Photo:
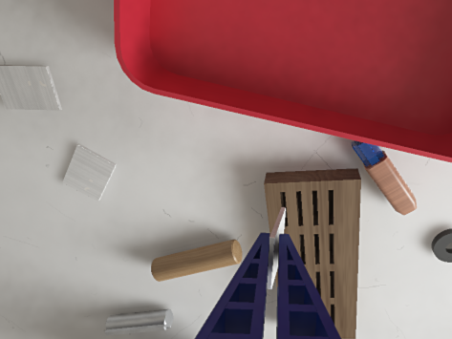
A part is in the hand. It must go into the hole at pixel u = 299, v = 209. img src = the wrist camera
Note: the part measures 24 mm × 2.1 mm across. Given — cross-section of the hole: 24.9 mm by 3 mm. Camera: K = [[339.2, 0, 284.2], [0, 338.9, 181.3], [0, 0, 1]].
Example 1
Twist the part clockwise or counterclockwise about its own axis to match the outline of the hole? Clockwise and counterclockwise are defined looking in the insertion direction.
Counterclockwise

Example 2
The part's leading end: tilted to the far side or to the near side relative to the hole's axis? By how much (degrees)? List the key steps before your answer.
Leading end at (281, 229)
30 mm back along its center line: (271, 261)
If it were straight, that would be at (277, 273)
The difference has a component of 10.3 px to the near side
At about 1.83 px/mm, that's 10.3 / 1.83 = 5.6 mm
Its rear end leans asin(5.6 / 30) = 11° that way, so its leading end points to the far side
Answer: Far side, 11 degrees

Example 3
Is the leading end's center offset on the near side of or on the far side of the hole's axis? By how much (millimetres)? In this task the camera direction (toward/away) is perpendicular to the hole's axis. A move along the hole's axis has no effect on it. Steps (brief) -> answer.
Leading end at (281, 229), hole at (299, 209)
Gap along the axis ≈ 35.2 mm
Pushed straight in, it lands at (285, 193)
Its miss has a component of 15.1 px to the near side
Scale that way ≈ 1.44 px/mm
Offset = 15.1 / 1.44 = 10.5 mm
Answer: Near side, 10.5 mm
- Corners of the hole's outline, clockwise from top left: (295, 191), (301, 191), (303, 226), (298, 226)
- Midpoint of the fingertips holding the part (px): (274, 244)
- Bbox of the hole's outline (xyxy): [295, 191, 303, 226]
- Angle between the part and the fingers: 8 degrees
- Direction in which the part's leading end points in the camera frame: [0.14, -0.30, 0.94]
